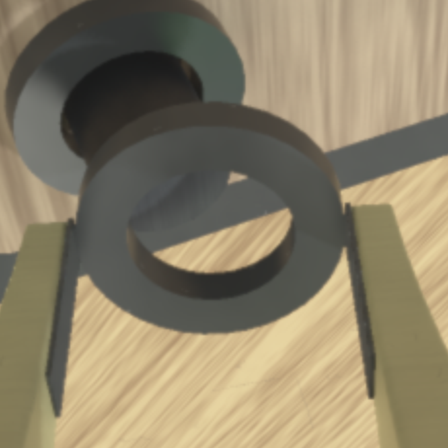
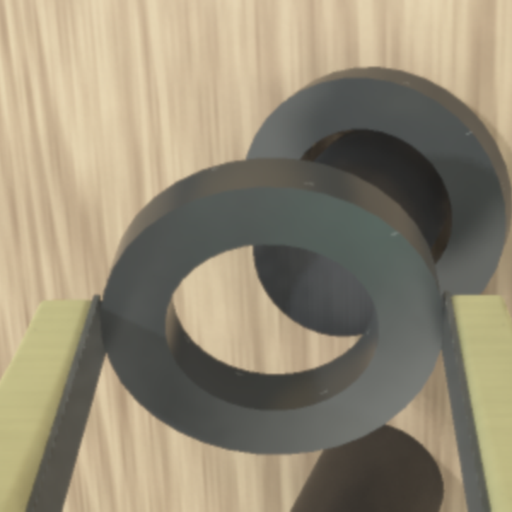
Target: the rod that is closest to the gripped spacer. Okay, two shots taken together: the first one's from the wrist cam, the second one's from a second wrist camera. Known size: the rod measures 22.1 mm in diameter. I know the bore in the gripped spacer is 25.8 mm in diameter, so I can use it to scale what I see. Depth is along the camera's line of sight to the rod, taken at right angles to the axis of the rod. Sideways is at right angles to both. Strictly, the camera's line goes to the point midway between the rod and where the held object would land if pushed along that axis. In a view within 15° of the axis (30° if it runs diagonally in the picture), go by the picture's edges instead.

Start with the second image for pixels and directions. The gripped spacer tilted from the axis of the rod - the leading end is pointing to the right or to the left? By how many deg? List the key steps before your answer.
Leading end at (274, 296)
10 mm back along its center line: (271, 350)
If it were straight, that would be at (243, 335)
The difference has a component of 31.5 px to the right
At about 8.54 px/mm, that's 31.5 / 8.54 = 3.7 mm
Its back end leans asin(3.7 / 10) = 22° that way, so its leading end points to the left
Final answer: 22° left

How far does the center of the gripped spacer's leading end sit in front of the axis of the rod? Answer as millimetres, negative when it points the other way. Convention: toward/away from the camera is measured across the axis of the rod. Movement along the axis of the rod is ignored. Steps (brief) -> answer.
The second image: leading end at (274, 296), rod at (328, 262)
The first image: leading end at (210, 211), rod at (167, 184)
Let g be the gap along the axis, d the offset away from the second image's camera, and s the offset to the right in the second image
s ≈ -2.9 mm
In the second image it looks 7.5 mm out along the axis: 0.53 g + 0.85 d + 0.02 s = 7.5
In the first image it looks 6.7 mm out along the axis: 0.75 g - 0.46 d - 0.47 s = 6.7
Solving: g = 9.1 mm, d = 3.2 mm
Final answer: -3.2
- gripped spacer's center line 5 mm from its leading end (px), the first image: (211, 231)
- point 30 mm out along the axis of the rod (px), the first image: (233, 324)
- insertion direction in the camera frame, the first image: [-0.38, -0.71, 0.60]
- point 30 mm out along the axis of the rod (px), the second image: (238, 384)
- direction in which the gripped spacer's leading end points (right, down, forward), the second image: [0.00, -0.46, 0.89]
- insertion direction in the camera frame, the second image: [0.32, -0.28, 0.90]
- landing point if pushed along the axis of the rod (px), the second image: (299, 265)
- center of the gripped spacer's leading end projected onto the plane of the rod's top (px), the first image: (191, 172)

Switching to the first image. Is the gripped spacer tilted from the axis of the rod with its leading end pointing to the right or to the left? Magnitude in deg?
16° right

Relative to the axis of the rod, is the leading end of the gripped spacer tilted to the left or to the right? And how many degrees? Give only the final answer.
16° right
